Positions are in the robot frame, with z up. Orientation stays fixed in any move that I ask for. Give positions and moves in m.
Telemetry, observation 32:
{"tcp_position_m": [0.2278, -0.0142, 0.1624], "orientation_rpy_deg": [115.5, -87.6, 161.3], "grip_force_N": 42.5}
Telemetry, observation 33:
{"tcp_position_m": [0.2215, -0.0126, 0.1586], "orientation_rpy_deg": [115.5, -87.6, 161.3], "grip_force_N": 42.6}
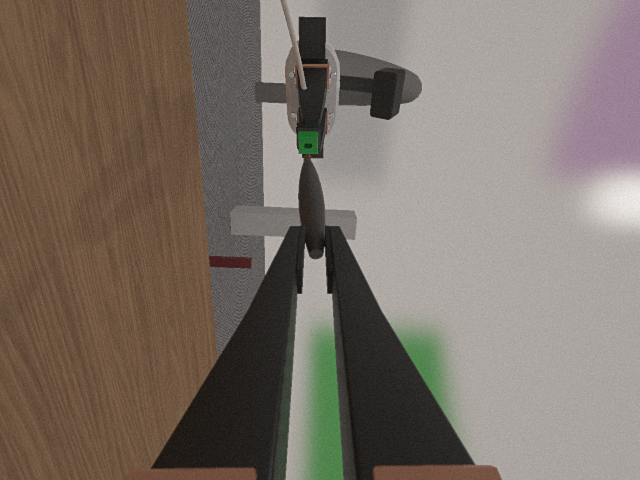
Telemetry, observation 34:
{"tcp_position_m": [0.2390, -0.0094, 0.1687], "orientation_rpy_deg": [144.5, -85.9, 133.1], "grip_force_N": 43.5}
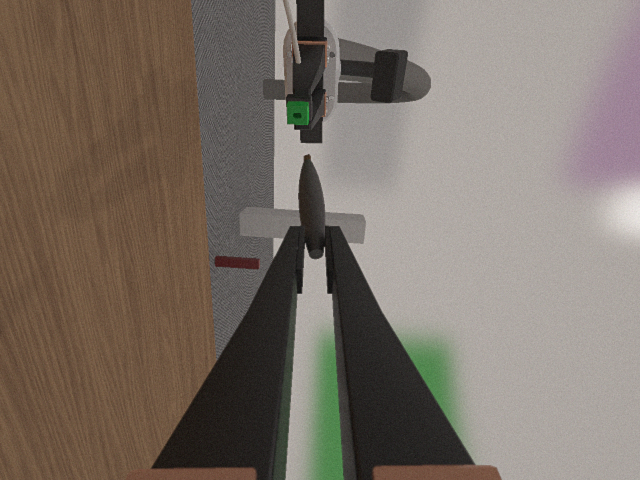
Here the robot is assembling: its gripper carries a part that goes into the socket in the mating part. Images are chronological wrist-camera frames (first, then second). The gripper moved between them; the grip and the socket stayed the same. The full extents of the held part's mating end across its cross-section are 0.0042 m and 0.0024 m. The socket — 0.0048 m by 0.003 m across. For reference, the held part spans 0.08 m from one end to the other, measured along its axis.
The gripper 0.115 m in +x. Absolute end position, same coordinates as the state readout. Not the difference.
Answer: [0.3540, -0.0094, 0.1687]
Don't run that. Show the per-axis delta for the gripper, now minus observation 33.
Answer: [0.0175, 0.0032, 0.0101]
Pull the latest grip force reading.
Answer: 43.5 N
